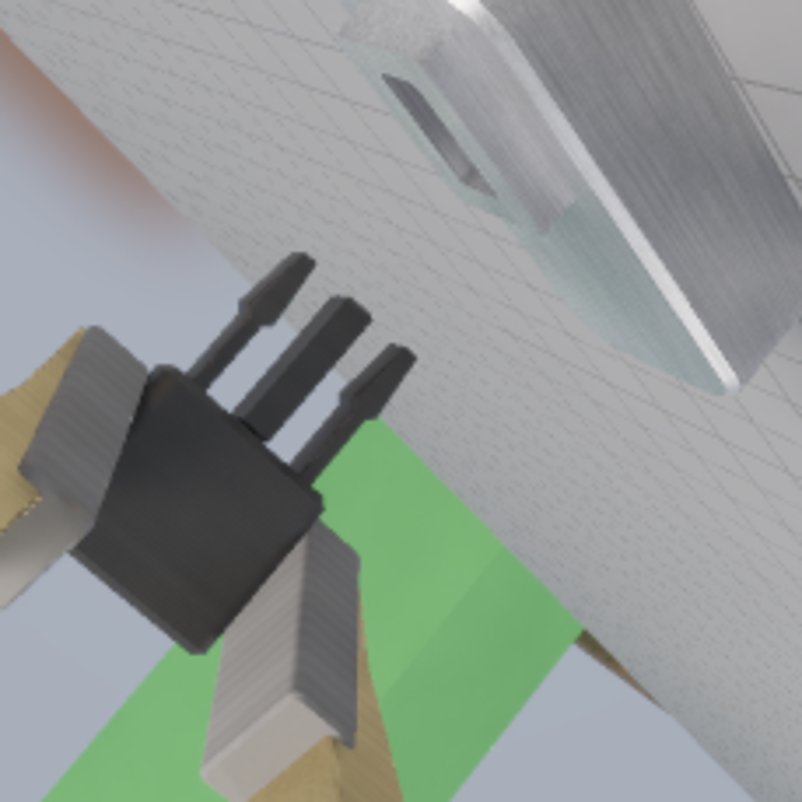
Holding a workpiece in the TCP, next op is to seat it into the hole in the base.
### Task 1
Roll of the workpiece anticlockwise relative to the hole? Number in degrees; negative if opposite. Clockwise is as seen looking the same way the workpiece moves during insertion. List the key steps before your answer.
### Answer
Across its tip, its midline runs from (298, 251) to (410, 356)
Matched to the hole, that would run from (311, 256) to (395, 349)
So it's rolled about 24° anticlockwise
So: 24

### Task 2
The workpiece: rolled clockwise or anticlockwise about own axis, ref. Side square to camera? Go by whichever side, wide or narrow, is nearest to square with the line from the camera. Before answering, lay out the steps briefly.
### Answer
Across its tip, its midline runs from (298, 251) to (410, 356)
Square to the camera, that would run from (295, 253) to (415, 356)
So it's rolled about 15° clockwise
So: Clockwise

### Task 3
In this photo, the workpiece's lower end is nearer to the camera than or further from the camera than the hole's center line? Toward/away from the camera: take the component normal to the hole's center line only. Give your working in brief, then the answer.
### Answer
Tip at (355, 304), hole at (440, 137)
Gap along the axis ≈ 22.5 mm
Pushed straight in, it lands at (485, 153)
Its miss has a component of 17.5 px nearer to the camera
Scale that way ≈ 2.52 px/mm
Offset = 17.5 / 2.52 = 6.9 mm
So: Nearer

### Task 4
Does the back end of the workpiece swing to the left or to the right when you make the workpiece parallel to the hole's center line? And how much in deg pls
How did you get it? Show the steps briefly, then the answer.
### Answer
Tip at (355, 304)
30 mm back along its center line: (169, 520)
If it were straight, that would be at (168, 520)
The difference has a component of 1.1 px to the right
At about 9.61 px/mm, that's 1.1 / 9.61 = 0.1 mm
Its back end leans asin(0.1 / 30) = 0° that way
So: 0°

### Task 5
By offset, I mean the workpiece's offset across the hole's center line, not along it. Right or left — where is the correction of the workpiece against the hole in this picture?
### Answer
Left

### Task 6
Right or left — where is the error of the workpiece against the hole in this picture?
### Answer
Right

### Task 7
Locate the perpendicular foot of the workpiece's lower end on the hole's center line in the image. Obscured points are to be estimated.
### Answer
(313, 281)
